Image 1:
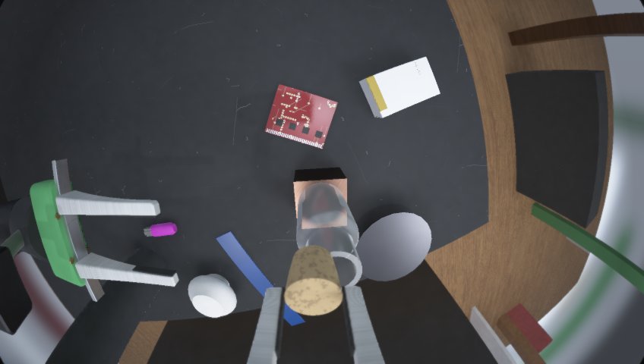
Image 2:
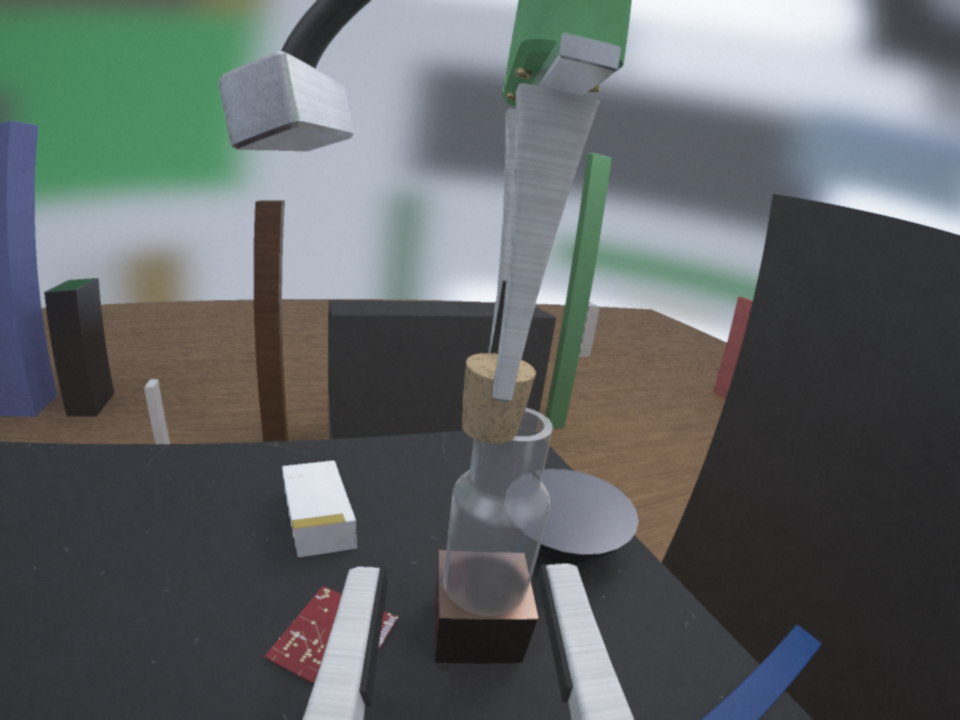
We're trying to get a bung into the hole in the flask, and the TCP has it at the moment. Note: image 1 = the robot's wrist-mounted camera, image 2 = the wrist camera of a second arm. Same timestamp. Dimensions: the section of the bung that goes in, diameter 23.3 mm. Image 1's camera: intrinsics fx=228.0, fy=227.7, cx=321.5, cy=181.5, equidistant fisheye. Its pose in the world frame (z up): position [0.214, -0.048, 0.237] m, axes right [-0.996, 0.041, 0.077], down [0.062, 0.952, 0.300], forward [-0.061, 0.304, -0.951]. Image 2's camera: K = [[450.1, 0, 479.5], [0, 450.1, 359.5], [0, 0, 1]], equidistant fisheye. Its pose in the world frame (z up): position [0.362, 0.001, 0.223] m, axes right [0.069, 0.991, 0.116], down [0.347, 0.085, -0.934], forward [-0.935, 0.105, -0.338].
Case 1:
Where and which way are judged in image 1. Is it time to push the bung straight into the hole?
No. Tilt the bung's tail end 2° to the right, pivoting on its leading end. Shift the bung 10.7 mm to the right and 12.5 mm away from the viewer. Then push it straight in.
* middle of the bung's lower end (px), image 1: (312, 261)
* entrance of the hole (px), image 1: (334, 273)
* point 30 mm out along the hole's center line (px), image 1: (342, 315)
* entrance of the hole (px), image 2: (514, 421)
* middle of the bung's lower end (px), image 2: (489, 429)
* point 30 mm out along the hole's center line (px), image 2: (526, 351)
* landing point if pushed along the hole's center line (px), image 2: (488, 433)
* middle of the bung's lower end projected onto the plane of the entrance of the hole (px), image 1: (312, 258)
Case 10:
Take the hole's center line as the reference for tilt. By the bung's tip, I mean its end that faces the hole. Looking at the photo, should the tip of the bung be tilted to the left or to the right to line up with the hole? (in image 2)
To the right.
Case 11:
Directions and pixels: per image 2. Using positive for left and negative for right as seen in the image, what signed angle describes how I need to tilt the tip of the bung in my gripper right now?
-2°
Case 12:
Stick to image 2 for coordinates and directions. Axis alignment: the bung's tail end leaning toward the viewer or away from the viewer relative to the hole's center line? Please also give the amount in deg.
toward, 1°
